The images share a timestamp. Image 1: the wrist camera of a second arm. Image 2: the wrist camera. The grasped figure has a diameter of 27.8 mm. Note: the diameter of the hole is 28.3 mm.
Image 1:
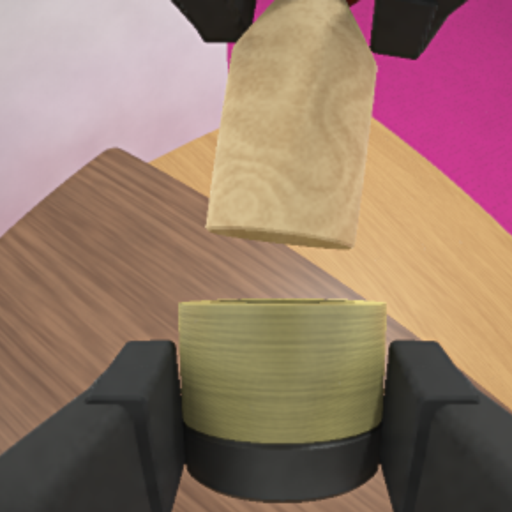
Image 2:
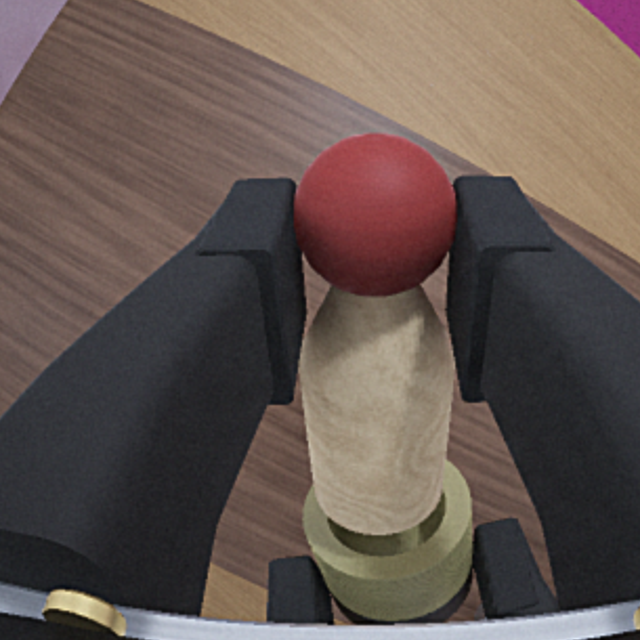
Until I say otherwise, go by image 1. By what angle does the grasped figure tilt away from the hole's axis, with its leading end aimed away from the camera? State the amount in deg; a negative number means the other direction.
1
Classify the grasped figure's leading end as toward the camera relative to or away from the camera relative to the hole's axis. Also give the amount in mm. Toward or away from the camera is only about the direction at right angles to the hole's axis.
toward, 2.3 mm
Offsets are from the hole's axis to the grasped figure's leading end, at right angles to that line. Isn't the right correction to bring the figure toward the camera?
No
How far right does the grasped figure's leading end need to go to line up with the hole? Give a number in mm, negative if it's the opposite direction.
0.5
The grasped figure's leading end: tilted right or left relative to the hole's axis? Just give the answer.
left
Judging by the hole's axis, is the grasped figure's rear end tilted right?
yes
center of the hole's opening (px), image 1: x=282, y=300
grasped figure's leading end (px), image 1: x=280, y=239
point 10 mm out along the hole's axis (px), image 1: x=282, y=249
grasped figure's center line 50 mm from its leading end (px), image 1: x=312, y=8
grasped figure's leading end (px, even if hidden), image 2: x=378, y=483
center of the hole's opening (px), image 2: x=385, y=506
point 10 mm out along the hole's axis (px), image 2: x=380, y=480
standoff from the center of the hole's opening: 11.7 mm
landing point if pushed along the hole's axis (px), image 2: x=385, y=514
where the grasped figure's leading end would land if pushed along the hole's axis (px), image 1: x=280, y=301
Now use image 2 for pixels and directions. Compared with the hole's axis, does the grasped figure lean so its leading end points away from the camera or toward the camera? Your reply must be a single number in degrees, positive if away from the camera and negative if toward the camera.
2
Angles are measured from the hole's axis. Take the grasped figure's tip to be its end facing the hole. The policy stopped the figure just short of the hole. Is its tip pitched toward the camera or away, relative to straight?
Its tip is pitched away from the camera.
